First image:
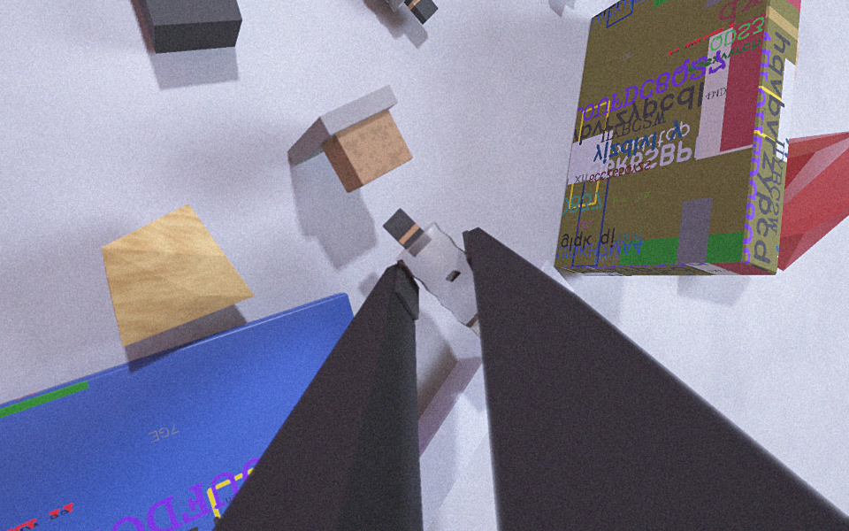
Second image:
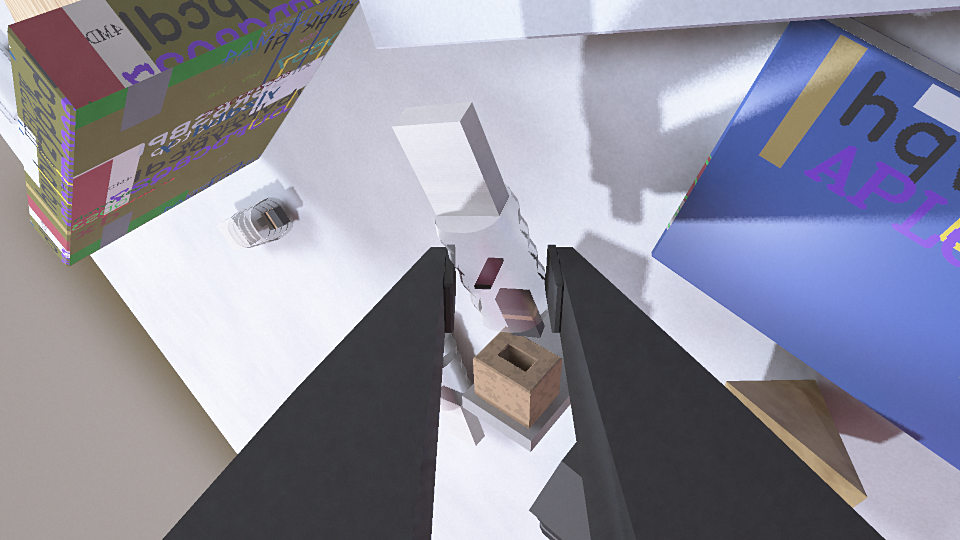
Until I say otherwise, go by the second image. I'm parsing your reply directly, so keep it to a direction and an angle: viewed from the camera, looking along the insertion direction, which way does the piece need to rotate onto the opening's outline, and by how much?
clockwise 16.5°
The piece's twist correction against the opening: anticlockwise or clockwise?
The twist correction is clockwise.
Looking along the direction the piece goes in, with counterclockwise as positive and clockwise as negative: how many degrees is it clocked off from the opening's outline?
16.5°
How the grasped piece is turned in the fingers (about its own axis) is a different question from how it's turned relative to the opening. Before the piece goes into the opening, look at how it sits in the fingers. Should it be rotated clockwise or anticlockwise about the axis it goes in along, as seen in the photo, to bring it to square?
It should be rotated anticlockwise.
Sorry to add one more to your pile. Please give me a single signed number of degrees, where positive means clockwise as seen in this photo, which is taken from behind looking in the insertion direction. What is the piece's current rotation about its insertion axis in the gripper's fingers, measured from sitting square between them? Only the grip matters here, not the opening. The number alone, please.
22.2
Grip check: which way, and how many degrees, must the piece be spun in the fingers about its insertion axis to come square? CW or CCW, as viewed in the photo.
CCW 22.2°
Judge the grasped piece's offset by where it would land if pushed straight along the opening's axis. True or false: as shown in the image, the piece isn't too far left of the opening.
True
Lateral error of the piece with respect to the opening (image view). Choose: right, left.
Right
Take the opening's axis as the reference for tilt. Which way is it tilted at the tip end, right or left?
right
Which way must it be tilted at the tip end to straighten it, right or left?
left
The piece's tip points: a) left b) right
b
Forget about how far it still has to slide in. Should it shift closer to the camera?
No
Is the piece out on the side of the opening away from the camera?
No
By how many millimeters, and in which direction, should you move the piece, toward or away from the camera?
1.4 mm away from the camera
